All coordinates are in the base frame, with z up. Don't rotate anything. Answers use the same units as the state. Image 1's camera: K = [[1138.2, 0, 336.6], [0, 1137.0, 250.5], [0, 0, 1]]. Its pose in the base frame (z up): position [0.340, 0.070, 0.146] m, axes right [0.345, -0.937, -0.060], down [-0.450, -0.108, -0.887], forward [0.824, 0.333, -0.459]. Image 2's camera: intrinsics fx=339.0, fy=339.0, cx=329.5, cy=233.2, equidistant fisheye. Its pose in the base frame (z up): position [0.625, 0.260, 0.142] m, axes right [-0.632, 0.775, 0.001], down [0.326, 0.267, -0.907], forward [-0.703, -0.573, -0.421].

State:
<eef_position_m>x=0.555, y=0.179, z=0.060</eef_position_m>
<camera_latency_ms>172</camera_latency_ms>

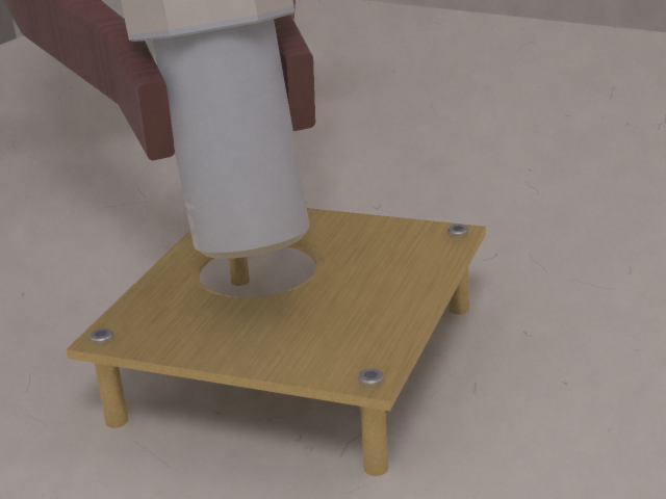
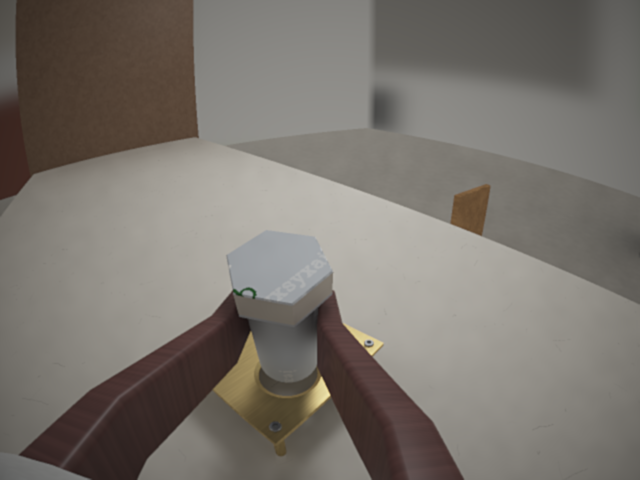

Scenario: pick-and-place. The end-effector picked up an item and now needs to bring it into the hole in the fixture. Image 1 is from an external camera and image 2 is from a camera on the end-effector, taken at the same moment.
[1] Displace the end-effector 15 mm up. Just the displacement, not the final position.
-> x=0.000, y=0.000, z=0.015
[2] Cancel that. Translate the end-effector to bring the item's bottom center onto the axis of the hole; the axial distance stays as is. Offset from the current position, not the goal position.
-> x=0.002, y=0.001, z=0.000
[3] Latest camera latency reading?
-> 172 ms
